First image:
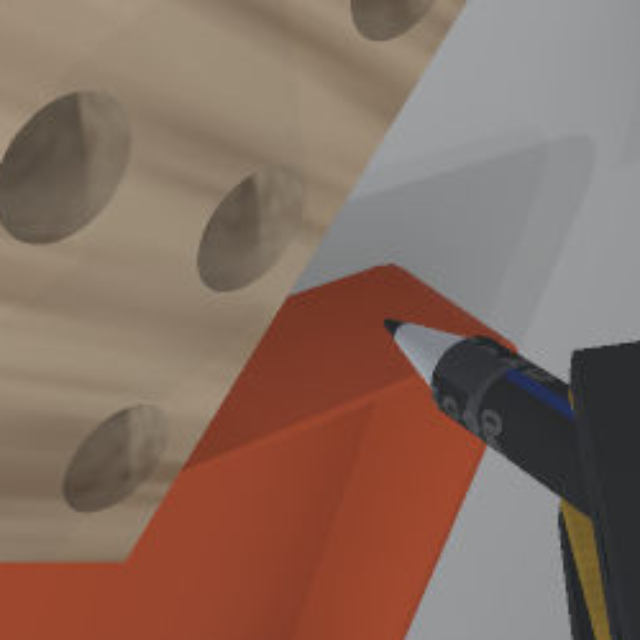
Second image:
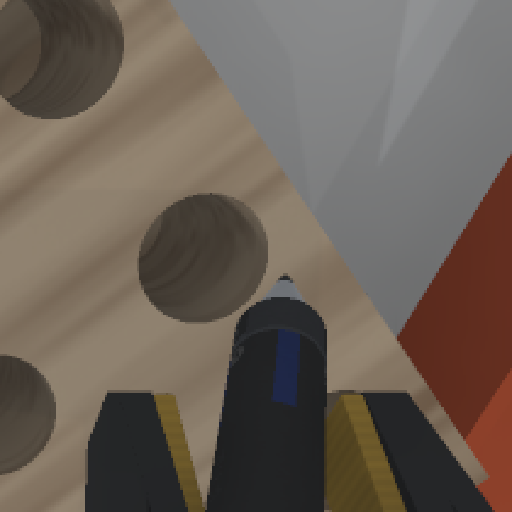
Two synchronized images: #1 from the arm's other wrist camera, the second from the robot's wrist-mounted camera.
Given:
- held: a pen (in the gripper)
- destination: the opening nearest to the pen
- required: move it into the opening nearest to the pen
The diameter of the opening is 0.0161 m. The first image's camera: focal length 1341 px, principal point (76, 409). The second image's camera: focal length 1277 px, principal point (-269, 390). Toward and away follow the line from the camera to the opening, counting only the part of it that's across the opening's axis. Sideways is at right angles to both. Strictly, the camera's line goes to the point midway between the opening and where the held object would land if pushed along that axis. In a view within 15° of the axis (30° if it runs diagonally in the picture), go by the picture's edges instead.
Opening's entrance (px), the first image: (252, 230)
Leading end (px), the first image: (386, 321)
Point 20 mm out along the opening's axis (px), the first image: (380, 323)
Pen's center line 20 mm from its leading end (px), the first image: (492, 391)
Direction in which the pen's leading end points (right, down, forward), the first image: [-0.29, -0.38, 0.88]
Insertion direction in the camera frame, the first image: [-0.59, -0.56, 0.58]
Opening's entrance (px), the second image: (203, 259)
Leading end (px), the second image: (285, 277)
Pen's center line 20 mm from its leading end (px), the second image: (278, 352)
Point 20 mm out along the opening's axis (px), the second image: (274, 290)
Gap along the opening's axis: 19 mm
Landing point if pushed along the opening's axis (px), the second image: (214, 248)
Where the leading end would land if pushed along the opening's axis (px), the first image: (262, 231)

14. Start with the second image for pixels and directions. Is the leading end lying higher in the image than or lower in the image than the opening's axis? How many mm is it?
2 mm higher

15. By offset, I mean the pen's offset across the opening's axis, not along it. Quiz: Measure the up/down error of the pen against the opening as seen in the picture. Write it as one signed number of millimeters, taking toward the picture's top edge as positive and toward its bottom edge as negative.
+2 mm

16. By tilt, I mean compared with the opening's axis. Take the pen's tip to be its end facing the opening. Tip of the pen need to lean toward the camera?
Yes

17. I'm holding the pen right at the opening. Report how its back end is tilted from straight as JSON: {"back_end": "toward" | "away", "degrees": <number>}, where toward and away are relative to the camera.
{"back_end": "toward", "degrees": 18.8}

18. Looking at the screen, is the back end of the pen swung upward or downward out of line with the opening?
downward

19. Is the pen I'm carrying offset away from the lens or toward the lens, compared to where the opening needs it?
It's offset away from the lens.

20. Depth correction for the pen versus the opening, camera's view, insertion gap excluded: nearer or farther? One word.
nearer

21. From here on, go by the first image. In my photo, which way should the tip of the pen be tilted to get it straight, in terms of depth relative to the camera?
Toward the camera
